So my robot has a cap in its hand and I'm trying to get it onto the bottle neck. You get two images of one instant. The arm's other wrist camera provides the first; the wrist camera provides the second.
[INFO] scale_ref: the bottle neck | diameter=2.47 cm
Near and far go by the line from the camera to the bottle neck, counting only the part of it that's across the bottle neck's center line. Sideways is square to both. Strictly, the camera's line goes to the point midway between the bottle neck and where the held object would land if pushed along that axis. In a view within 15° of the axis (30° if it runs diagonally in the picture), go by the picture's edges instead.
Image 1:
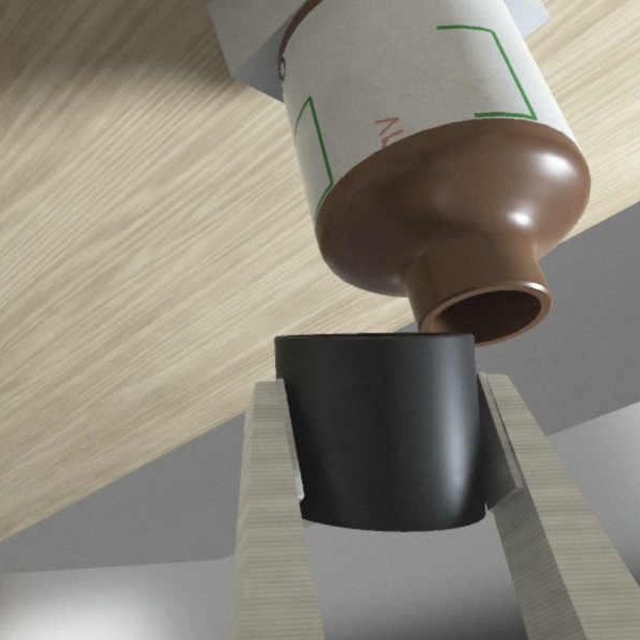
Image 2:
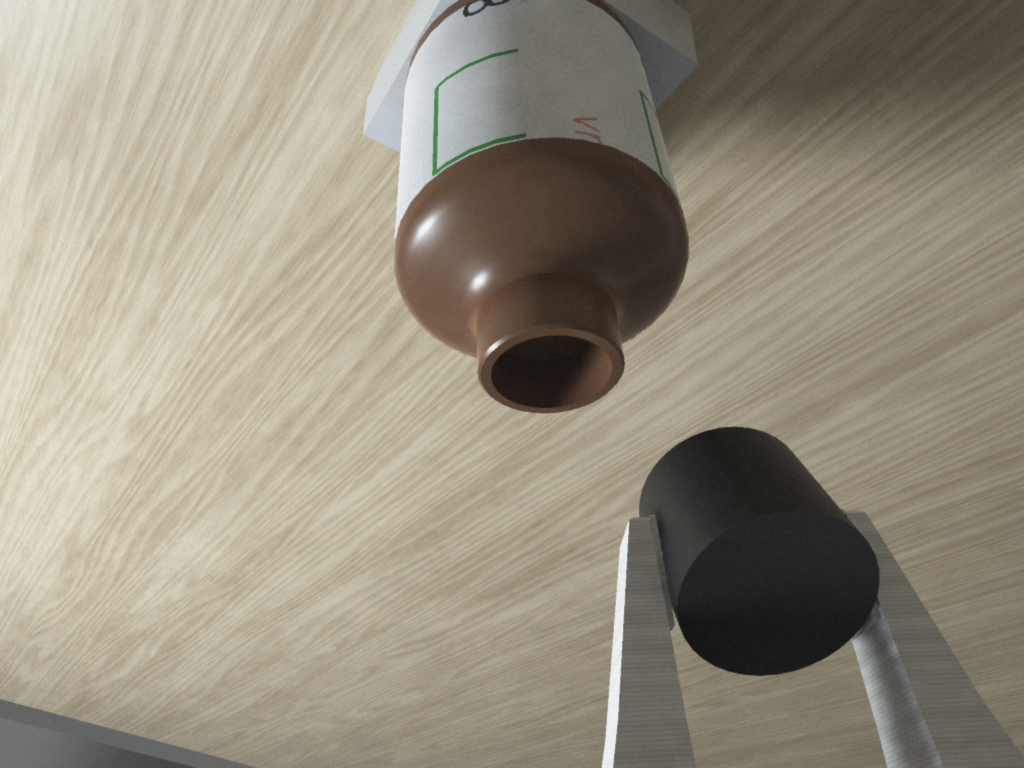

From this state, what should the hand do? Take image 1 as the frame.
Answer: Tilt the cap's back end 13° right and 28° towards the camera, pivoting on its leading end. Move the cap 19 mm right and 32 mm away from the camera. Then slide it straight on.
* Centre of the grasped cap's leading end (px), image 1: (370, 334)
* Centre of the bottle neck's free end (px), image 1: (484, 318)
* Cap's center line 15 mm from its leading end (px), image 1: (375, 431)
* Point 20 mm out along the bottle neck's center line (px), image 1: (520, 416)
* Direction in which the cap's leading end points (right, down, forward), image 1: [-0.02, -0.99, 0.11]
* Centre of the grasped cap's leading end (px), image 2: (721, 500)
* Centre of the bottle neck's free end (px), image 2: (551, 374)
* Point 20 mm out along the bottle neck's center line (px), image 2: (561, 479)
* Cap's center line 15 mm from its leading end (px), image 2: (750, 551)
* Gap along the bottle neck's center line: 14 mm
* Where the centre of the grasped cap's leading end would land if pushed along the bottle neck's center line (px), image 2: (705, 434)
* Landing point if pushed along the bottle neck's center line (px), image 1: (351, 261)
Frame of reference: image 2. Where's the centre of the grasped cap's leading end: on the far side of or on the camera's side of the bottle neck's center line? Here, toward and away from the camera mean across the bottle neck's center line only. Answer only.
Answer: Far side
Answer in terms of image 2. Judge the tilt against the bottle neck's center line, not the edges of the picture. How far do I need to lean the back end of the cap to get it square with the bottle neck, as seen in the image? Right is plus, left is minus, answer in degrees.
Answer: -7°
